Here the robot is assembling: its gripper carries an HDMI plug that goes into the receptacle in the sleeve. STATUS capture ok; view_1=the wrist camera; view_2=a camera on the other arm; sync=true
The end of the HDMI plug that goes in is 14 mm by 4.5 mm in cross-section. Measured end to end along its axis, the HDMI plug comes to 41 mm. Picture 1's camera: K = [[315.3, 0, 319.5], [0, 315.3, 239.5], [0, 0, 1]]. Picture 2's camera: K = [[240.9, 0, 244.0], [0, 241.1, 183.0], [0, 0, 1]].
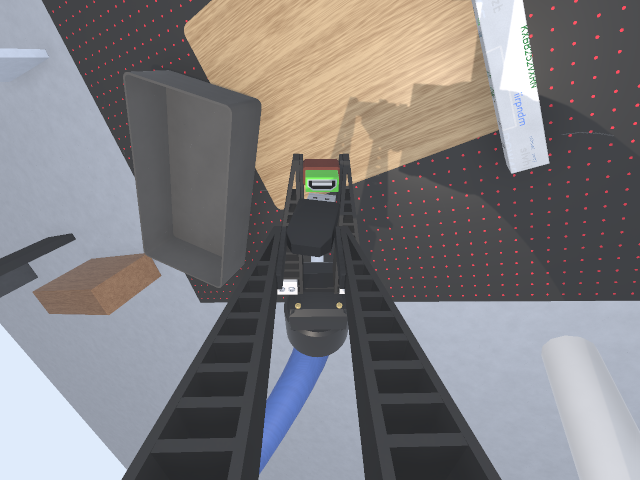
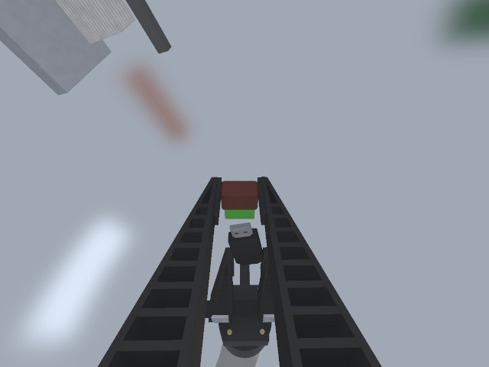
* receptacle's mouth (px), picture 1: (322, 184)
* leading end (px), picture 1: (322, 197)
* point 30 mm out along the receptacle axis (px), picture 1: (324, 212)
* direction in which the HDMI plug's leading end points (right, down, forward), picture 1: [0.18, -0.66, 0.73]
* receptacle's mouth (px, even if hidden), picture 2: (239, 213)
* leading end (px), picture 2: (239, 226)
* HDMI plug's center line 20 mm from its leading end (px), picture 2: (245, 244)
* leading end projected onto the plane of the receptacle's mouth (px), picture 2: (239, 215)
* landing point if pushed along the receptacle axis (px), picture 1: (321, 187)
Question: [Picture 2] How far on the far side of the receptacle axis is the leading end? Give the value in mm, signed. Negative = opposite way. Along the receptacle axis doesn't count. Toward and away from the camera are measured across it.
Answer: -1.7
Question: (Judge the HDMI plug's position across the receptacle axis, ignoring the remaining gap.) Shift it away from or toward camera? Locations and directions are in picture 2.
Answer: Away
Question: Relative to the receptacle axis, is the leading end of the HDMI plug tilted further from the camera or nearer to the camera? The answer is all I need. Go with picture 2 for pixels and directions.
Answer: further
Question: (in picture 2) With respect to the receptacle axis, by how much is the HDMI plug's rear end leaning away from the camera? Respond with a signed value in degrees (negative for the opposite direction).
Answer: -7
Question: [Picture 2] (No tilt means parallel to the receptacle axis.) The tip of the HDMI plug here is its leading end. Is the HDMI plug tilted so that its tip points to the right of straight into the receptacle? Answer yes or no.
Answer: no
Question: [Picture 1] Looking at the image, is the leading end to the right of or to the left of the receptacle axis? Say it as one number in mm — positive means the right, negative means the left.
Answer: -0.2
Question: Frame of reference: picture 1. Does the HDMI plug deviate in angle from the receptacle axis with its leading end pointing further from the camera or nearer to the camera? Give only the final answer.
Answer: nearer
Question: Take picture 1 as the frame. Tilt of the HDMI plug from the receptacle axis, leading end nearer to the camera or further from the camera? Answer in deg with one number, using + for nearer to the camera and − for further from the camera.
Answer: 6
